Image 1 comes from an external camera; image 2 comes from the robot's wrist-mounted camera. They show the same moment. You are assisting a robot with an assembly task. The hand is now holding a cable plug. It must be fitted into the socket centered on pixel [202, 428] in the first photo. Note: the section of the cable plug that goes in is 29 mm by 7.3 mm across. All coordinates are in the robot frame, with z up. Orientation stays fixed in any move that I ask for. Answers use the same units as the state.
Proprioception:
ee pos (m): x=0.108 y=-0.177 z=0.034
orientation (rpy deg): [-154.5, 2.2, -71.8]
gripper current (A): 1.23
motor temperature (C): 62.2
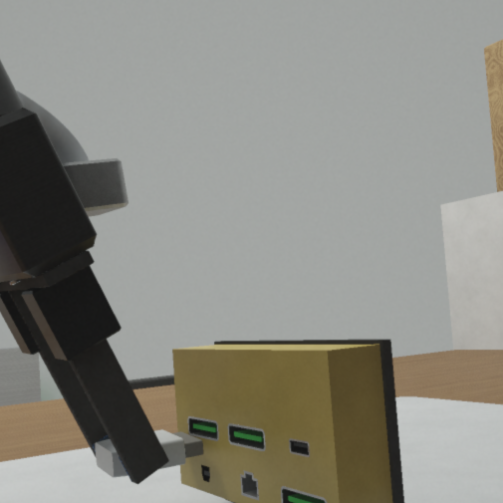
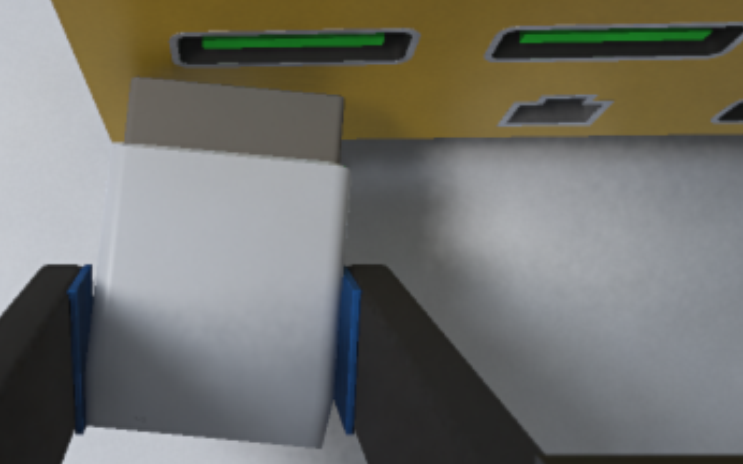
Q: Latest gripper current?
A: 1.23 A
